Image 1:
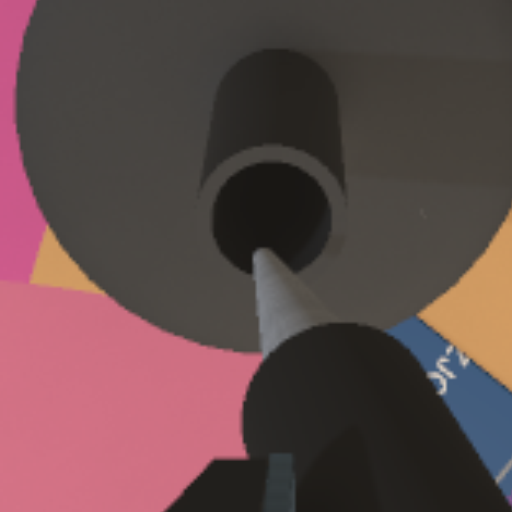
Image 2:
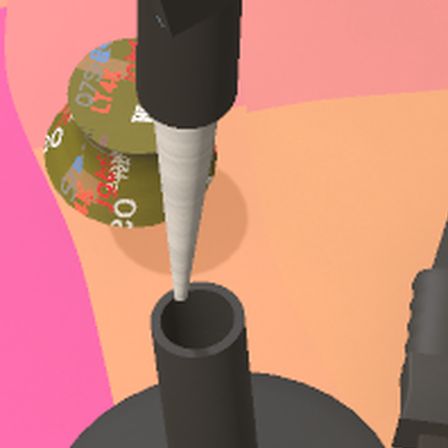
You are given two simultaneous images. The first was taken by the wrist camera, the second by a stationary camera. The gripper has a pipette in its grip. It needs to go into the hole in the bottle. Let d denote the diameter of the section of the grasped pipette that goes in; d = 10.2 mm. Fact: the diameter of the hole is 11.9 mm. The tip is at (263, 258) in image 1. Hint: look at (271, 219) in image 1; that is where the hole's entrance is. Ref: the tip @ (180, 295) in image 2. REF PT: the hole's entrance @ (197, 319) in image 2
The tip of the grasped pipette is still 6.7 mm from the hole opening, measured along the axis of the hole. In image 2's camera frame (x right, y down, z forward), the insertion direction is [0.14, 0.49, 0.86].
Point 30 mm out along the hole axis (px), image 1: (267, 307)
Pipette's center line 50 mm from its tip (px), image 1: (333, 406)
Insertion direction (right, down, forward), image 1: [-0.04, -0.12, 0.99]
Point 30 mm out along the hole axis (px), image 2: (182, 196)
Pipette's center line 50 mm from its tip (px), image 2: (186, 100)
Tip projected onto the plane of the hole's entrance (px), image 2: (184, 322)
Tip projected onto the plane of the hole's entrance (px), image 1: (264, 240)
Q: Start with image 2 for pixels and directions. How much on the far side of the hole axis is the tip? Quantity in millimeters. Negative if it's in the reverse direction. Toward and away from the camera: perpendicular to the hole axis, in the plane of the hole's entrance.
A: -0.2
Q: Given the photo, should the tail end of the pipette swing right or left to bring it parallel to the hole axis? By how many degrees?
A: Left, 5°
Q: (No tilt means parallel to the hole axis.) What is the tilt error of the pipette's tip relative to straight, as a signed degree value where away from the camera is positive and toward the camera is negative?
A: +5°
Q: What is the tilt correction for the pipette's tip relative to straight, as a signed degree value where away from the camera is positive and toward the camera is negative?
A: -5°
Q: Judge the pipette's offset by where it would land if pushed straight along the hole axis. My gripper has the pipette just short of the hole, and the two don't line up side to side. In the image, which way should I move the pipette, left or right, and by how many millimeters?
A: Right, 2.2 mm
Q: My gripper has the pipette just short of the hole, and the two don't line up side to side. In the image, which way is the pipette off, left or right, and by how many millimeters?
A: Left, 2.2 mm
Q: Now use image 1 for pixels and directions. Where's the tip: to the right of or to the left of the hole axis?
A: Left
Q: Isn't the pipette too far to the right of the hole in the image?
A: No
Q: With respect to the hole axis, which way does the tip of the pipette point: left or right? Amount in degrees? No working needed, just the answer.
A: Left, 7°
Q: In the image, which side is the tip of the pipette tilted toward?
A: Left
